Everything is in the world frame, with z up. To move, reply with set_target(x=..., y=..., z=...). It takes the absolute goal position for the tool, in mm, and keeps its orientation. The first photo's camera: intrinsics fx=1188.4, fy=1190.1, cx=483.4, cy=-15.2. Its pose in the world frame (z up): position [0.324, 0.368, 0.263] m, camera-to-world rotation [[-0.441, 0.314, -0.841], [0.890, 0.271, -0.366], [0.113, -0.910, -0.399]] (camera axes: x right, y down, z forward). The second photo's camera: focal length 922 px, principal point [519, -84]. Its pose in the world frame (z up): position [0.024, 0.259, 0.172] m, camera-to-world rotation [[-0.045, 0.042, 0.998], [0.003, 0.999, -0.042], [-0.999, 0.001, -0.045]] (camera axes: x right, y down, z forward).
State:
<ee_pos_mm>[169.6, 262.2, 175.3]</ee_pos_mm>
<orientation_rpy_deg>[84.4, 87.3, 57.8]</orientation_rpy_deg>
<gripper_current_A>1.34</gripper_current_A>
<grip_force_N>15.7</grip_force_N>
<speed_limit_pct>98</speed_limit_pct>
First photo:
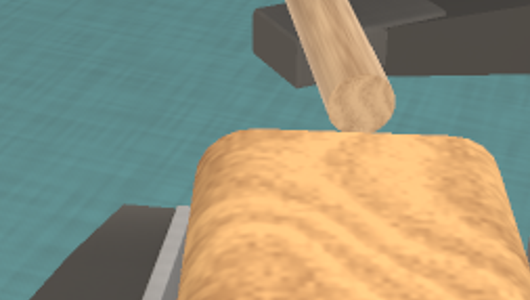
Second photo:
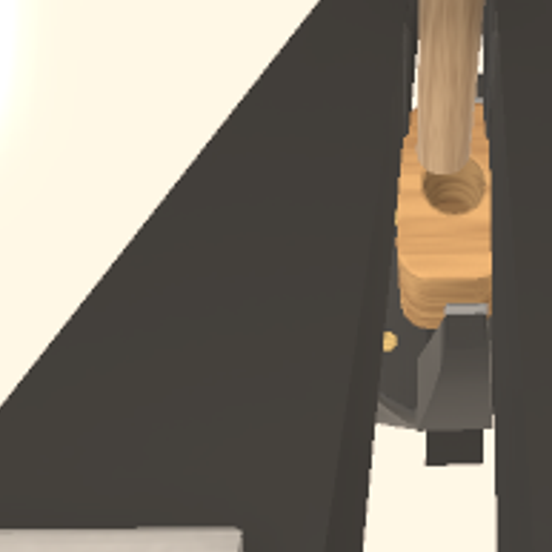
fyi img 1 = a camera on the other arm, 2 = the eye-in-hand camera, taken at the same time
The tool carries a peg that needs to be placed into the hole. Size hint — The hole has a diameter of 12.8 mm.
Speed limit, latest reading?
98%
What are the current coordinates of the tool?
[169.6, 262.2, 175.3]
